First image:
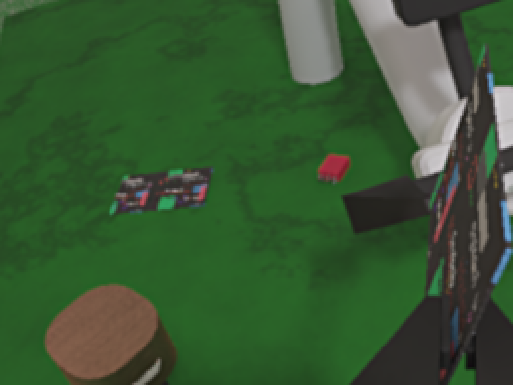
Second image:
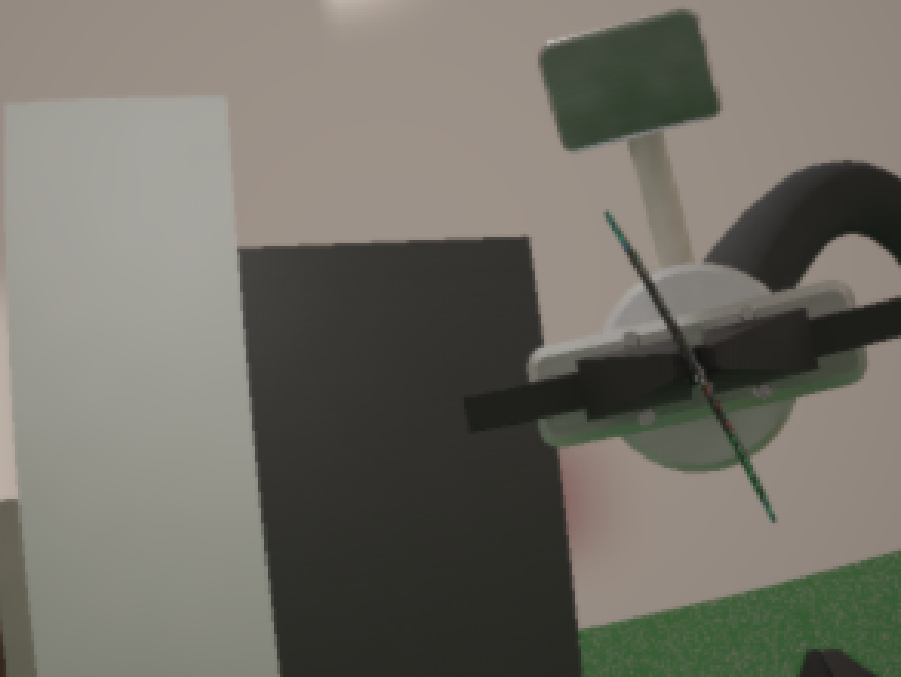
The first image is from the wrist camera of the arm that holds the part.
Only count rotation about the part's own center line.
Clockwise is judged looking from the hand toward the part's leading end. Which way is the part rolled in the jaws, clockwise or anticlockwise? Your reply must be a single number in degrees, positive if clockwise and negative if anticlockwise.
+17
